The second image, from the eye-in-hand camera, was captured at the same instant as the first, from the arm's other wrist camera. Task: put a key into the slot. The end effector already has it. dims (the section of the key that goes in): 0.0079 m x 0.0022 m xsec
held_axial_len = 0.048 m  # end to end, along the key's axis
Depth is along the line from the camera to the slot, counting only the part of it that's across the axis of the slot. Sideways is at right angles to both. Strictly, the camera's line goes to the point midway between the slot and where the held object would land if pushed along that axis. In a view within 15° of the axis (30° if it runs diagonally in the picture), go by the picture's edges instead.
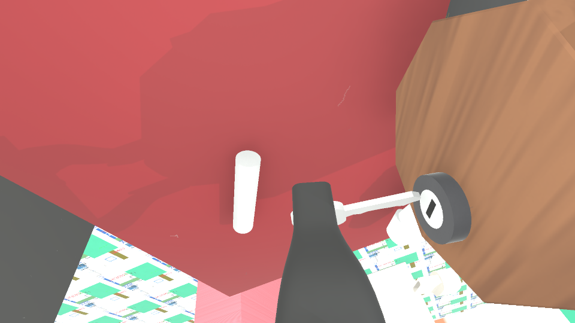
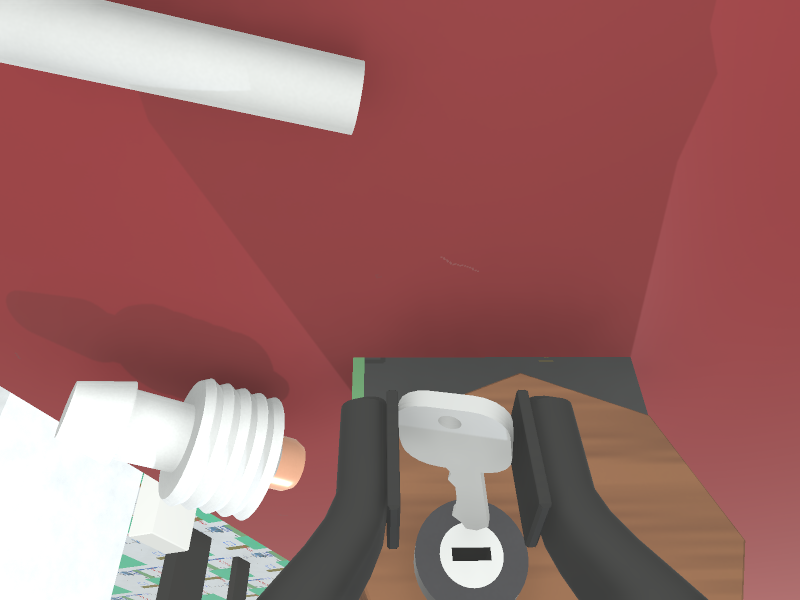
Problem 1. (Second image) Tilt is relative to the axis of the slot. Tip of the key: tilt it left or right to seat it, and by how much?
Left by 12°
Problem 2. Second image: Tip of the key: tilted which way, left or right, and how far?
12° to the right
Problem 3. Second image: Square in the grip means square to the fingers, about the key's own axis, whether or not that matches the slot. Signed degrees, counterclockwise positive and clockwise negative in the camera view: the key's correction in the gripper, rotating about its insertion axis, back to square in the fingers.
15°
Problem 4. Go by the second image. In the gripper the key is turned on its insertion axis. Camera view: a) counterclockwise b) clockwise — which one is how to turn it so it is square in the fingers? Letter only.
a
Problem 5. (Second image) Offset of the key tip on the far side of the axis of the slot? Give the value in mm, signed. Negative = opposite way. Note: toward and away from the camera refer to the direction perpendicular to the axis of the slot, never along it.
5.6
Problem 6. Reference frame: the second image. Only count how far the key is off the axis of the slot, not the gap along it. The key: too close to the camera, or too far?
Too far
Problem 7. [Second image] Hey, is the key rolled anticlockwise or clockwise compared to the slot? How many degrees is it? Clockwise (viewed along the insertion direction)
Clockwise, 15°
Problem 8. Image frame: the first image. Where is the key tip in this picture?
(419, 196)
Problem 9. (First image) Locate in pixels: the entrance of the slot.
(430, 208)
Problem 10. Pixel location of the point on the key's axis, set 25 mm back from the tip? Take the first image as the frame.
(351, 210)
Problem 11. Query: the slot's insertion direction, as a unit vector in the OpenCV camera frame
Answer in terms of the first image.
[0.99, -0.16, 0.05]
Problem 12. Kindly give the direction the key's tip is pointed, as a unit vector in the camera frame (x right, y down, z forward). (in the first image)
[0.96, -0.23, -0.13]
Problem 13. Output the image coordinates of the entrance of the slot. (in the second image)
(471, 554)
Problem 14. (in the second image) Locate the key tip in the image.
(472, 524)
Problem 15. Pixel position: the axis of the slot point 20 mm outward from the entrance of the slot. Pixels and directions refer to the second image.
(483, 521)
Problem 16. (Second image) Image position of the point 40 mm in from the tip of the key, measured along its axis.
(453, 427)
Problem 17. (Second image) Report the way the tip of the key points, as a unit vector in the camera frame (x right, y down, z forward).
[0.16, 0.69, 0.71]
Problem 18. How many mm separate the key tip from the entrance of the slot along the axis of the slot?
1.4 mm
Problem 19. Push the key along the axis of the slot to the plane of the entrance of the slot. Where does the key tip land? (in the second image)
(471, 526)
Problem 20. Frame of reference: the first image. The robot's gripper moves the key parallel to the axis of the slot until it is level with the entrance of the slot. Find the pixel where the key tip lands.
(422, 195)
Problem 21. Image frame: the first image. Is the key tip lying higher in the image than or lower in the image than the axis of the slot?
Higher
